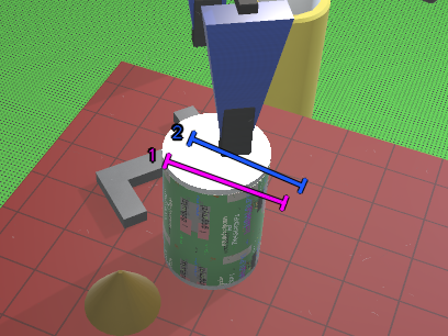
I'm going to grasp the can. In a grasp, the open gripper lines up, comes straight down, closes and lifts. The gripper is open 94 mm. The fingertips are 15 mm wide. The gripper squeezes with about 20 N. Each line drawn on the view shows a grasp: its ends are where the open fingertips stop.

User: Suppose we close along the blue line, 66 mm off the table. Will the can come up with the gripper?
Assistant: No
